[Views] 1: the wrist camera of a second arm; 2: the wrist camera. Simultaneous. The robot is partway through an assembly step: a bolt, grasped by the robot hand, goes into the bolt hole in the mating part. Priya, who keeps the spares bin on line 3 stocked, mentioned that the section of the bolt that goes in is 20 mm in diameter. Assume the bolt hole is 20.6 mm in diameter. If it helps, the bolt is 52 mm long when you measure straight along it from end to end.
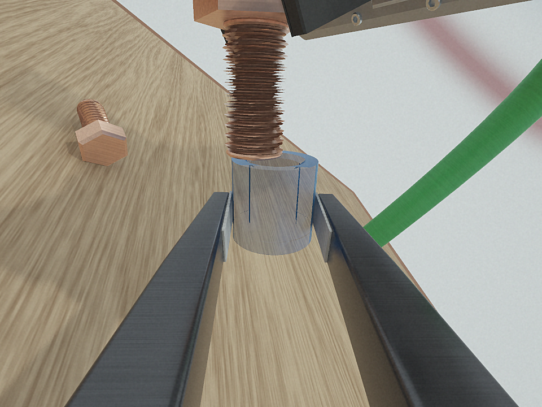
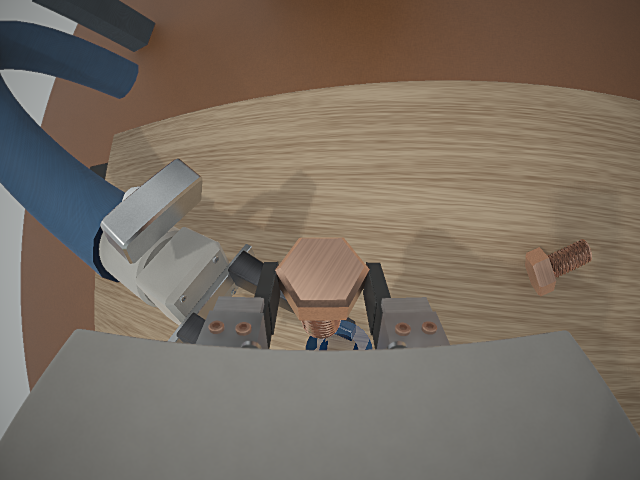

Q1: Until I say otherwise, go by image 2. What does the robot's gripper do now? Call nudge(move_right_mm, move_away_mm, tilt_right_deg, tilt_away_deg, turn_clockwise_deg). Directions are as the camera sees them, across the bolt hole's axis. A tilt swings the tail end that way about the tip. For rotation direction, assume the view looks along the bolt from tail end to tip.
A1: nudge(10.8, -13.2, 0, 0, 0)

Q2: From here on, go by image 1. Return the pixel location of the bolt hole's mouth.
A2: x=275, y=158

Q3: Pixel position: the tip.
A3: x=254, y=154

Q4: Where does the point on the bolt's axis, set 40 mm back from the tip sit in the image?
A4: x=255, y=18

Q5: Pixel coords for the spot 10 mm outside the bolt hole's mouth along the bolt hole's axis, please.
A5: x=275, y=133

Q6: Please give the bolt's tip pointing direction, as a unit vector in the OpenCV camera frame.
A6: [-0.03, 0.93, 0.37]

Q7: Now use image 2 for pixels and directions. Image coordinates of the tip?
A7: x=321, y=321

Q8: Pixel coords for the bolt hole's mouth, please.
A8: x=339, y=350

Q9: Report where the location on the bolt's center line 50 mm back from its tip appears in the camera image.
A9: x=322, y=270

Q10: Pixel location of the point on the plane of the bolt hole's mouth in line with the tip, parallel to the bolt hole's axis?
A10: x=320, y=325

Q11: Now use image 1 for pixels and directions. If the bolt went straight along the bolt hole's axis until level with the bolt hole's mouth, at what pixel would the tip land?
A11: x=254, y=168
